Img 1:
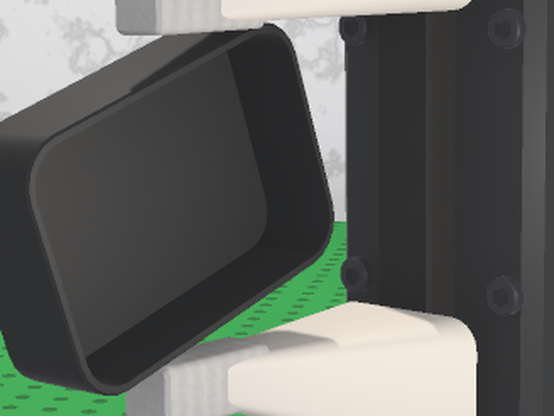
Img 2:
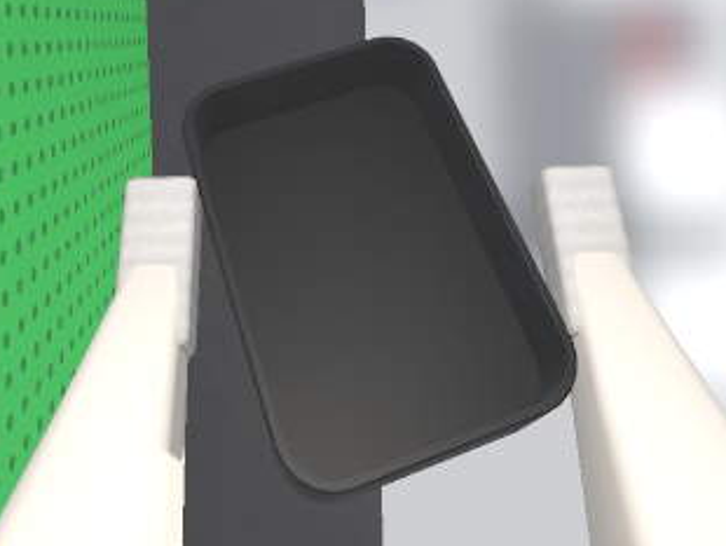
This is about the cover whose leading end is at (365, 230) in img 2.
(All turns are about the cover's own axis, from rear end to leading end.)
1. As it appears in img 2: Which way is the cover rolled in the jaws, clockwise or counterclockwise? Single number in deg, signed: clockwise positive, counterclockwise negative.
-18
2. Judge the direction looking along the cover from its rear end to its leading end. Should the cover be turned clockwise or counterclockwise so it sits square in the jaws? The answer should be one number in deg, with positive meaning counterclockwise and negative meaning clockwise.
+18
